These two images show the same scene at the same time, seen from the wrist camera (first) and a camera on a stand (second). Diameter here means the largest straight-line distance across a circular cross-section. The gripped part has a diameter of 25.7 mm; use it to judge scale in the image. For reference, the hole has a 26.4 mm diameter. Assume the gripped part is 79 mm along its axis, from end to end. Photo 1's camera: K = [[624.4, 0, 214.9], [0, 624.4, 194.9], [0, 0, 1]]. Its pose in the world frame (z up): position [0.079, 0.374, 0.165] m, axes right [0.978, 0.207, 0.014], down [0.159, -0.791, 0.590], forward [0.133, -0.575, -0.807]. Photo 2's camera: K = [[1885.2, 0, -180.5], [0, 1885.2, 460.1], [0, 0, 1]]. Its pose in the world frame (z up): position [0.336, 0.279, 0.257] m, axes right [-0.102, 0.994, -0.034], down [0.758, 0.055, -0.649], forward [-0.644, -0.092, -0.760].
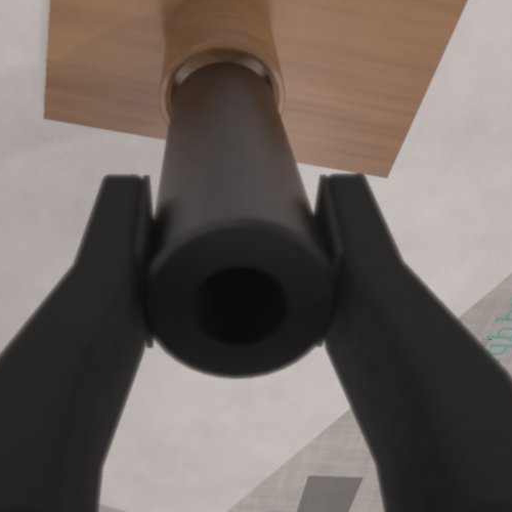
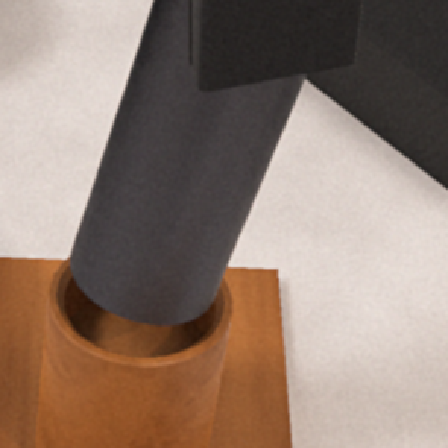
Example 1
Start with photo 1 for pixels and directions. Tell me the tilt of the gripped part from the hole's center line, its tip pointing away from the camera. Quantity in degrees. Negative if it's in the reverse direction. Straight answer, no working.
10
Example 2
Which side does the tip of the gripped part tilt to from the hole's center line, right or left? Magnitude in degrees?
Left, 1°
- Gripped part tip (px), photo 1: (223, 113)
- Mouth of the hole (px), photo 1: (222, 101)
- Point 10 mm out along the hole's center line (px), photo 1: (223, 120)
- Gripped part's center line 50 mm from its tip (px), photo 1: (231, 206)
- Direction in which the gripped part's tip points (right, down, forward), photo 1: [-0.01, -0.44, 0.90]
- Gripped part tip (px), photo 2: (143, 272)
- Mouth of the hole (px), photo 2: (140, 298)
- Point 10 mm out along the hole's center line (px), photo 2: (145, 256)
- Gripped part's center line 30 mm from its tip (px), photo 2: (193, 135)
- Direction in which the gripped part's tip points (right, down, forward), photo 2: [-0.14, 0.66, 0.74]
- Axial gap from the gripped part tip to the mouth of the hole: 6.3 mm
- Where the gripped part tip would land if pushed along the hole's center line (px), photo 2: (139, 298)
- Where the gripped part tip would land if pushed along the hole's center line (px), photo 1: (223, 101)
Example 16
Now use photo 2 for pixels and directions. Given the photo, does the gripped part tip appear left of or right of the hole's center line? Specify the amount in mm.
Left, 0.1 mm
